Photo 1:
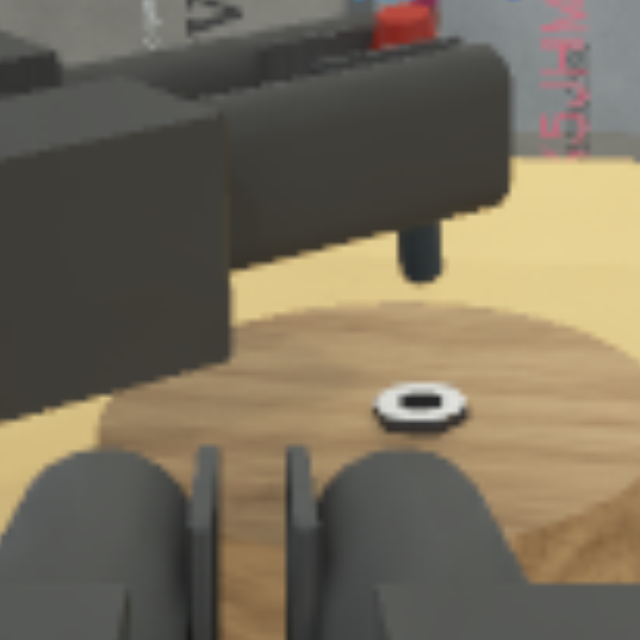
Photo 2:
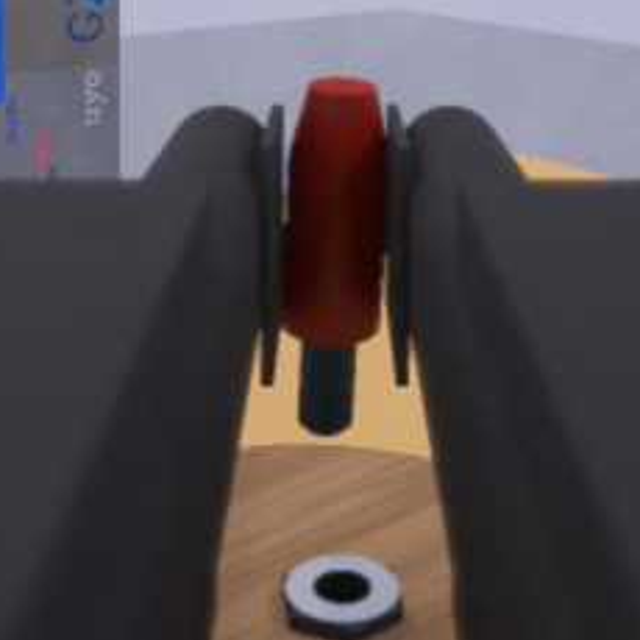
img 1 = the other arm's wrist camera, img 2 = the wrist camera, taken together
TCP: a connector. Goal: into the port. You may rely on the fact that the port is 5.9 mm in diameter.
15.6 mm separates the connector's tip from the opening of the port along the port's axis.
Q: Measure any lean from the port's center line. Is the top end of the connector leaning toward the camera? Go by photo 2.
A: Yes

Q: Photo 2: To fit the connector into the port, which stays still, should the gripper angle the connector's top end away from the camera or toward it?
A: Angle the top end 4 degrees away from the camera.

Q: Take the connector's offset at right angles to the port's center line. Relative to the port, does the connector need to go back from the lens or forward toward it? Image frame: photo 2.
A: Forward toward the lens, 2 mm.

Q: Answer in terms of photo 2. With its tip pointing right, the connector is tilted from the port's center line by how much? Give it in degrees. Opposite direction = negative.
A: -2

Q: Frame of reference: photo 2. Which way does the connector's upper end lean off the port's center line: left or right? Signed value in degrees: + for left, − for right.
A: -2

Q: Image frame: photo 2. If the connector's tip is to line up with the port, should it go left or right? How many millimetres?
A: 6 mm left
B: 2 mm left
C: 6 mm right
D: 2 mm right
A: D

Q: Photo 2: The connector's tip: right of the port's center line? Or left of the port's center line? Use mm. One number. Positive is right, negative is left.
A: -2

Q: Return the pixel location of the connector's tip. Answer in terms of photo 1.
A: (422, 277)

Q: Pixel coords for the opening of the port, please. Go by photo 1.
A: (420, 401)

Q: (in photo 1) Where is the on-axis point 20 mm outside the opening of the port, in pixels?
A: (416, 253)

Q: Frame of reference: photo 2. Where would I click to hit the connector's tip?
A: (324, 426)

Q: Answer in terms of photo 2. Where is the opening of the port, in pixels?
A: (342, 587)

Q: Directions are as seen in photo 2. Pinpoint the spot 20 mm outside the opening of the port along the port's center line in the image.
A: (346, 394)

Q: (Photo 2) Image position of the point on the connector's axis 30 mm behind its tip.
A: (340, 133)

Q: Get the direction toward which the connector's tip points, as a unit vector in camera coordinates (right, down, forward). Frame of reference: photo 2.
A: [-0.05, 0.97, 0.22]

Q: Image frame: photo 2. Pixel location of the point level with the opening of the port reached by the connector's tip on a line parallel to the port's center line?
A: (321, 573)

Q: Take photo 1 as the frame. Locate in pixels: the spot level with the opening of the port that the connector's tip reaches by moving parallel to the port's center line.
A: (425, 391)

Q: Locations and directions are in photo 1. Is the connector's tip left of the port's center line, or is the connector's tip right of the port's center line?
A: Right

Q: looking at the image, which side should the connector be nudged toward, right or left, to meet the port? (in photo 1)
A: left

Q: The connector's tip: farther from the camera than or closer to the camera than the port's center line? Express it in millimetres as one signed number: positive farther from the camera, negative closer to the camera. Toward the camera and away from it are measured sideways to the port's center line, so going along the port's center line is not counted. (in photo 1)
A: +3
